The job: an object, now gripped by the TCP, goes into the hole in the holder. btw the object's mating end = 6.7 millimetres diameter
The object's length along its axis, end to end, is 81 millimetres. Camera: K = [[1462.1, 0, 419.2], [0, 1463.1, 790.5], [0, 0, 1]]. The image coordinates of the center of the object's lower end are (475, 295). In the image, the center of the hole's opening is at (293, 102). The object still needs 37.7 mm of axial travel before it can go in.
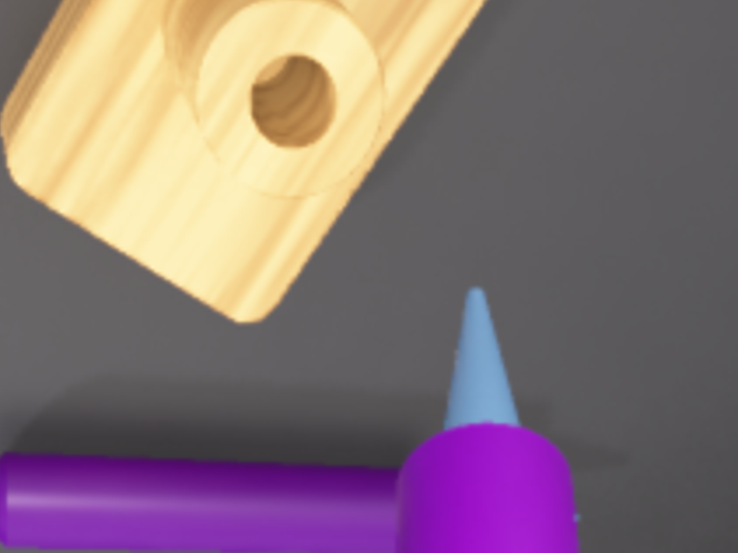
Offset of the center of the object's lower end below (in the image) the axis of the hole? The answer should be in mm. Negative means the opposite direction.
3.3

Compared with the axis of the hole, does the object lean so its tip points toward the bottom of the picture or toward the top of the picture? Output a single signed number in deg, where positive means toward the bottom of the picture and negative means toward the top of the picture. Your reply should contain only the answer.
-12

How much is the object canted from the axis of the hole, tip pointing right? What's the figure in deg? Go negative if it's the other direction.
15

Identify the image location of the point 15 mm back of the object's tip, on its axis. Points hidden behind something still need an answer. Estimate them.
(481, 427)

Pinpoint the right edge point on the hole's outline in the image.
(337, 98)

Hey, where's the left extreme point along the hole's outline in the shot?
(249, 106)

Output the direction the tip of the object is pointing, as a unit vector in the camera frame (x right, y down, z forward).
[-0.01, -0.81, 0.58]

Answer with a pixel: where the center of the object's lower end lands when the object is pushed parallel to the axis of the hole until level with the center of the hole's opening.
(357, 134)
